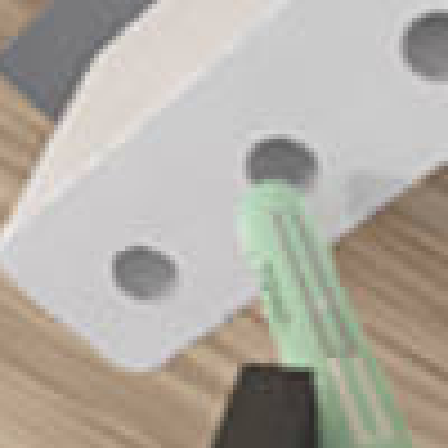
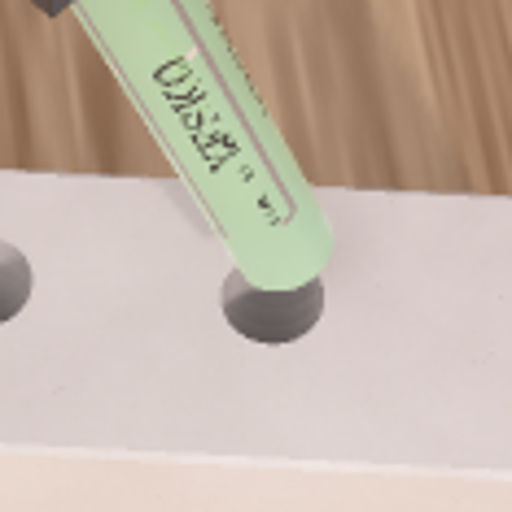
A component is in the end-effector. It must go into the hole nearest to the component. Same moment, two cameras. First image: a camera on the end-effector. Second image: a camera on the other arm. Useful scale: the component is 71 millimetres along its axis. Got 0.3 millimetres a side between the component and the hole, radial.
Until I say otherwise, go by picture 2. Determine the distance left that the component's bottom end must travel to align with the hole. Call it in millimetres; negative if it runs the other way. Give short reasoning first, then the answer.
Leading end at [286, 248], hole at [272, 297]
Gap along the axis ≈ 6.6 mm
Pushed straight in, it lands at [283, 288]
Its miss has a component of 10.6 px right
Scale that way ≈ 12.68 px/mm
Offset = 10.6 / 12.68 = 0.8 mm
Answer: 0.8
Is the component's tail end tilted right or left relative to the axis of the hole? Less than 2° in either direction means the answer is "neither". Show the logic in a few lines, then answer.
Leading end at [286, 248]
20 mm back along its center line: [189, 87]
If it were straight, that would be at [294, 105]
The difference has a component of 106.3 px left
At about 15.06 px/mm, that's 106.3 / 15.06 = 7.1 mm
Its tail end leans asin(7.1 / 20) = 21° that way, so its leading end points right
Answer: Left
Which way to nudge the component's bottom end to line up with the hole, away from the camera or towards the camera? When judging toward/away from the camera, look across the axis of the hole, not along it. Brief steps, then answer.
Picture 2: leading end at [286, 248], hole at [272, 297]
Picture 1: leading end at [273, 214], hole at [282, 169]
Let g be the gap along the axis, d the offset away from picture 2's camera, and s the offset to the right in picture 2
s ≈ 0.8 mm
In picture 2 it looks 3.7 mm out along the axis: 0.45 g + 0.89 d - 0.01 s = 3.7
In picture 1 it looks 0.3 mm across the axis (right is positive): 0.86 d - 0.51 s = 0.3
Solving: g = 6.6 mm, d = 0.8 mm
Answer: Towards
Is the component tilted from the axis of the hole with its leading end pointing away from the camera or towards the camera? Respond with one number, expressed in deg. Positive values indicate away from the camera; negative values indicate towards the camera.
-6
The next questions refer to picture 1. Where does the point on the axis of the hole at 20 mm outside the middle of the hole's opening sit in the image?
[249, 286]
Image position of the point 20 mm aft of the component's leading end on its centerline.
[308, 307]
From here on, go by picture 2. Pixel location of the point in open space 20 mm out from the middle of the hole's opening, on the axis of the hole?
[278, 167]
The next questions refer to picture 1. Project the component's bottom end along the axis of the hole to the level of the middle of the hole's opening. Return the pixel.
[283, 178]
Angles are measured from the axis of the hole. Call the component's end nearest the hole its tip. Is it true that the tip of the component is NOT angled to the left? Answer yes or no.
no
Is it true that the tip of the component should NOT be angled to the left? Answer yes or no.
yes
